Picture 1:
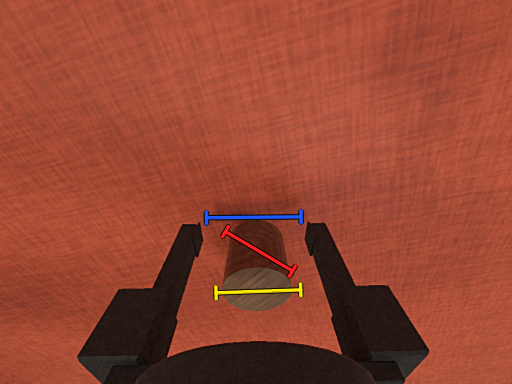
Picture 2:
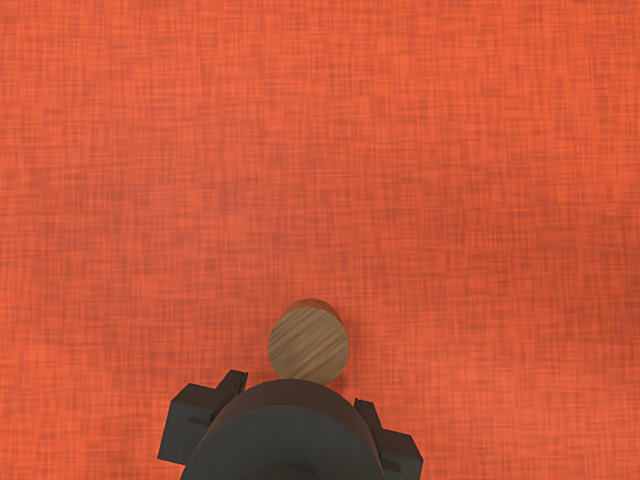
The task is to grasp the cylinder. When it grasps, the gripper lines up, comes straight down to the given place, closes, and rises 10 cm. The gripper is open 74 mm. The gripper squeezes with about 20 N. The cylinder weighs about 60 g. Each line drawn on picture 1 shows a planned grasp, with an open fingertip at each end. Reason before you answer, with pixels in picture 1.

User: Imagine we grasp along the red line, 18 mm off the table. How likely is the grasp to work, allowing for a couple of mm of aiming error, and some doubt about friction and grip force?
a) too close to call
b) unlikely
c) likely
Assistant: Open fingertips: (225, 231) and (292, 270)
Way in: clear.
The fingers overlap it by 32 mm from their tips.
Width at the pads: 50 mm
Once gripped, the pads press on it head-on.
Weight: about 60 g
Center of mass: (256, 263), 7 mm horizontally from the middle of where it's gripped
The pads can hold that.
Answer: c
